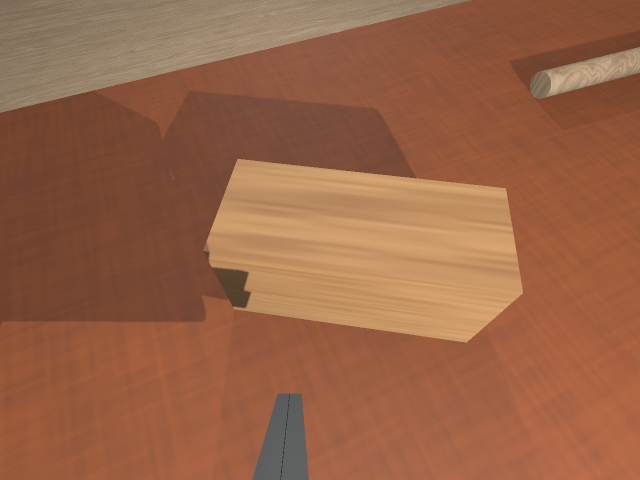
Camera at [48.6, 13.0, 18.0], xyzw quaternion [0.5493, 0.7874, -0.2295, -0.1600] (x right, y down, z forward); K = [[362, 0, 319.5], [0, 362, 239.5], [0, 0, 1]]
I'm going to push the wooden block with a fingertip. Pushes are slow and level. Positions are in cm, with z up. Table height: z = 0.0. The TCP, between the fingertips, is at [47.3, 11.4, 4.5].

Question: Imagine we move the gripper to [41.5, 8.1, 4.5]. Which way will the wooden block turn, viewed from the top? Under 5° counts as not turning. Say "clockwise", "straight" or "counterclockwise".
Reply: clockwise

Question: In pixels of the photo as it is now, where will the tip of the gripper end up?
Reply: [271, 243]

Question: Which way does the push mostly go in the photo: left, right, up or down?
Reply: up
